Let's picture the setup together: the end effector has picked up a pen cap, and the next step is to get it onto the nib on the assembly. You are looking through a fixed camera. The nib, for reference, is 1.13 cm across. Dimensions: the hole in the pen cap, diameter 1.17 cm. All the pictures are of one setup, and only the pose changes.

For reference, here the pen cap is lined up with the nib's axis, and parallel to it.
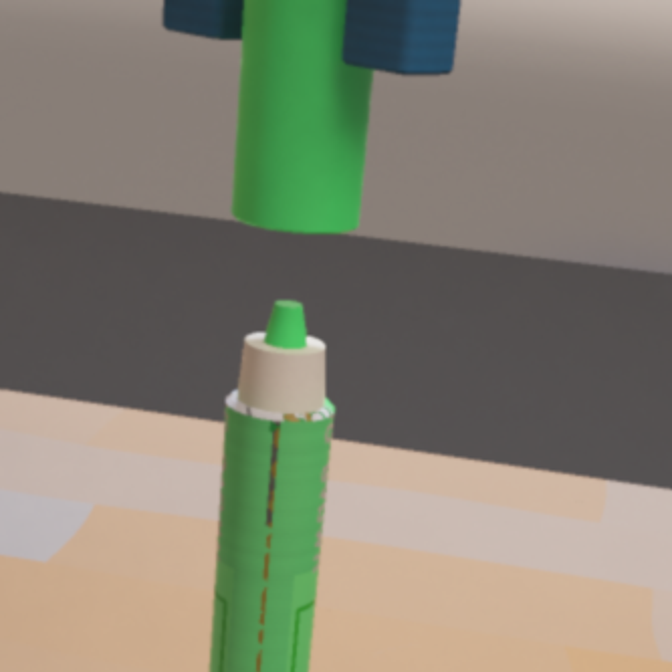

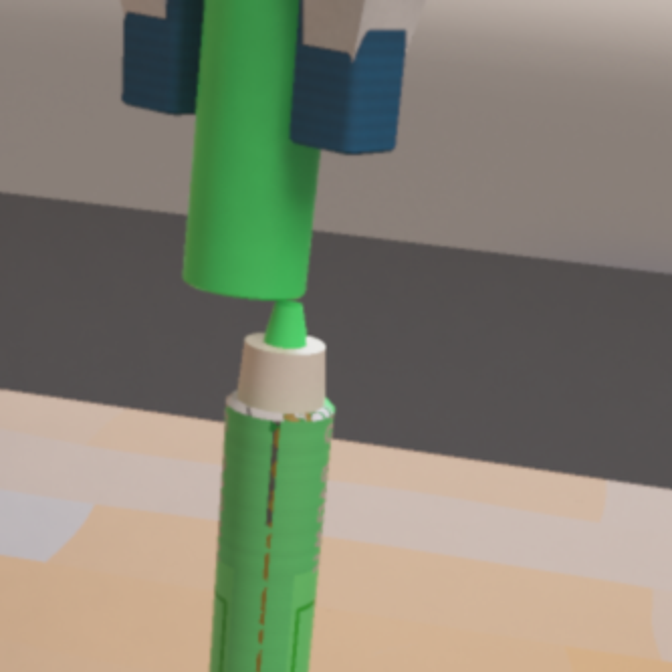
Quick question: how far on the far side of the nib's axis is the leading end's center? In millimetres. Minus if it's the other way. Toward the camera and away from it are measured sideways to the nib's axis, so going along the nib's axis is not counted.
4.8
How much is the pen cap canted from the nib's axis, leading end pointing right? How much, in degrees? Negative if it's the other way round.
-2
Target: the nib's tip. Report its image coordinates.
(288, 303)
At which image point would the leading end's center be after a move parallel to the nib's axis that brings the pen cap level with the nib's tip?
(243, 290)
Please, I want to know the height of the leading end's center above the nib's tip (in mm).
0.5 mm

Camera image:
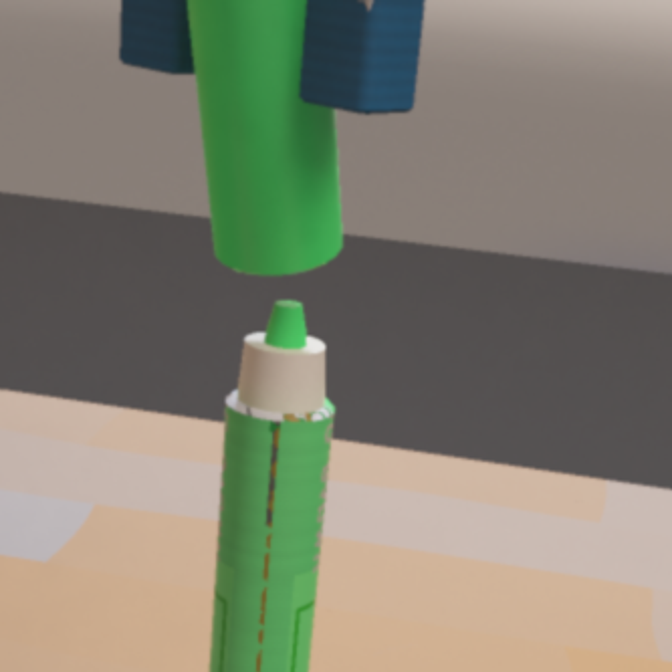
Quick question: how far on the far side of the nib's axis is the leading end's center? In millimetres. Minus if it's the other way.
-2.0
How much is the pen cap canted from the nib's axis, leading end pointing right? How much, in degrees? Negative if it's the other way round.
9
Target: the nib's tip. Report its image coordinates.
(288, 303)
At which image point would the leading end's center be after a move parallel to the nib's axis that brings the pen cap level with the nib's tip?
(274, 306)
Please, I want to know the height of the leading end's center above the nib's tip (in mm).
7.1 mm

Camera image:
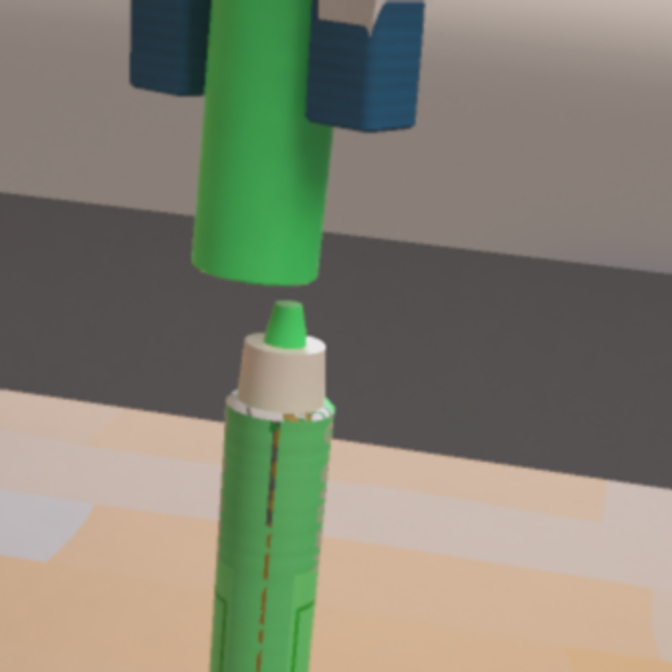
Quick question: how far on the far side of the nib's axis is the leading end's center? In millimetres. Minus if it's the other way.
0.3
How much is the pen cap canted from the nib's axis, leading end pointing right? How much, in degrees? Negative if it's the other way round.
-2
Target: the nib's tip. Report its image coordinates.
(288, 303)
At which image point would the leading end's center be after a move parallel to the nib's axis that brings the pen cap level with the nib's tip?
(252, 299)
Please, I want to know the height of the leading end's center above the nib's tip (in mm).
3.6 mm
